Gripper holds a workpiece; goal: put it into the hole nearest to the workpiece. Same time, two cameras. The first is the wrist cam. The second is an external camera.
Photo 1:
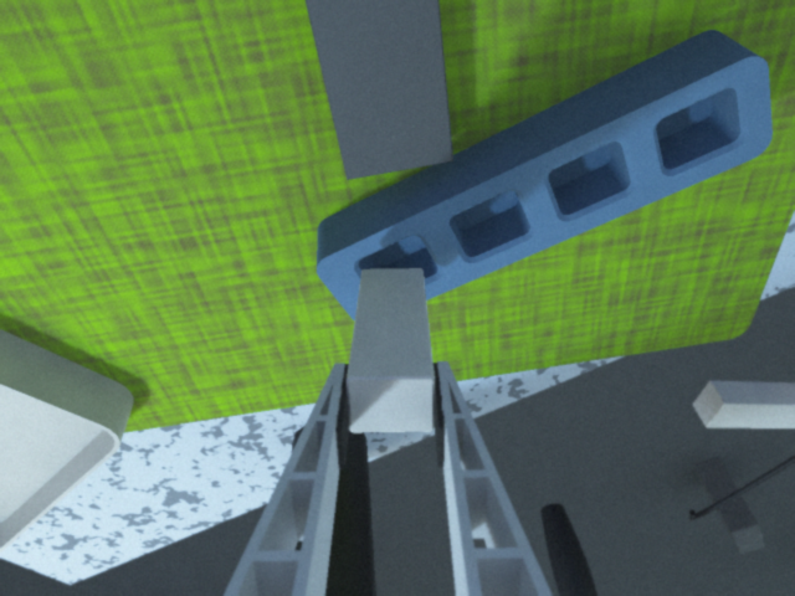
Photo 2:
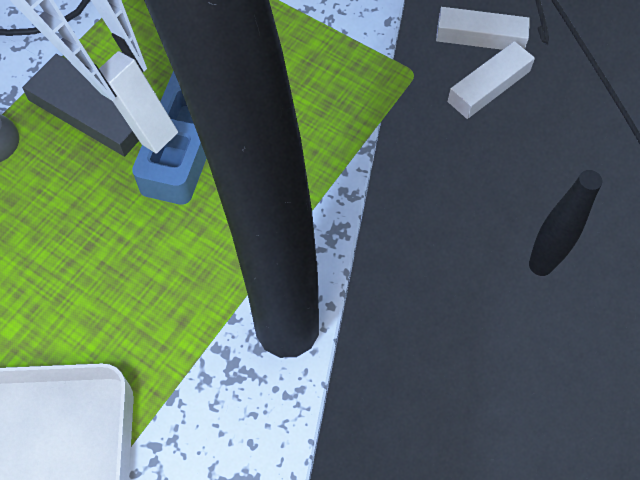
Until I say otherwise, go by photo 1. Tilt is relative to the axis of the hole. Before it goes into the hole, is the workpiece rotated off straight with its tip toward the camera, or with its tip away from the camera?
It's rotated with its tip away from the camera.

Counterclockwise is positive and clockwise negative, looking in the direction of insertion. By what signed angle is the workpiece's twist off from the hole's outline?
-27°

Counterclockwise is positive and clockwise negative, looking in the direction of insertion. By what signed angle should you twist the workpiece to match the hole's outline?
+27°

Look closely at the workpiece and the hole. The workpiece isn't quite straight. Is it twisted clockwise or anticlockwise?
clockwise

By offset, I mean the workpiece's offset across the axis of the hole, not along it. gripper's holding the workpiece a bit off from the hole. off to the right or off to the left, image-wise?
to the left

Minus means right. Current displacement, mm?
3.8 mm

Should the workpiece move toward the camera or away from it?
away

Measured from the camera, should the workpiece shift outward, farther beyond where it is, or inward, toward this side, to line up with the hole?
Outward

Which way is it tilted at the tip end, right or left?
right

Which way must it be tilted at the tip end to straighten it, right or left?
left
